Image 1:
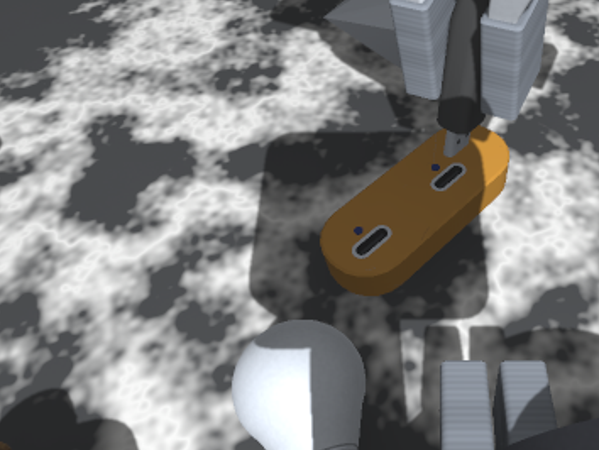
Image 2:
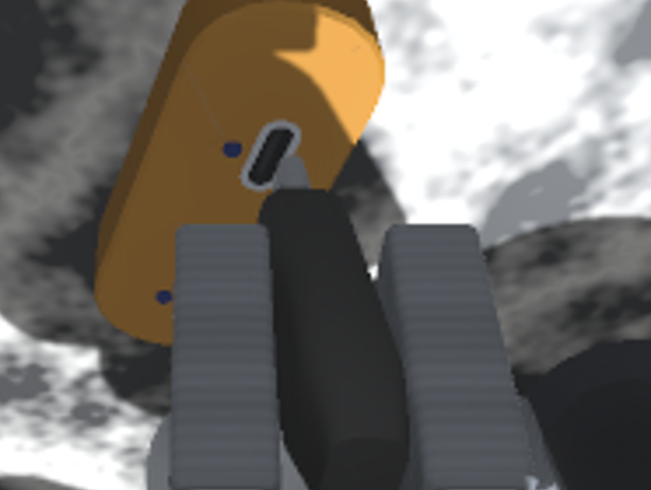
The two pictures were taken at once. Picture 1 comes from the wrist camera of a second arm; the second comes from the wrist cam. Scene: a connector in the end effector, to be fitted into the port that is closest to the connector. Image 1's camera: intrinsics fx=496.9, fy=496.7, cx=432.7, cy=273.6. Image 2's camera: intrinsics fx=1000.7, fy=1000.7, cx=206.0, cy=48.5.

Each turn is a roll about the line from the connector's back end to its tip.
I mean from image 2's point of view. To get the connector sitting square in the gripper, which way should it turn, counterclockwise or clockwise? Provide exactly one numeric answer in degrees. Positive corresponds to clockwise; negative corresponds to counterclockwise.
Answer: -9.1

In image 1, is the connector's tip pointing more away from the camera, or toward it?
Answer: Away
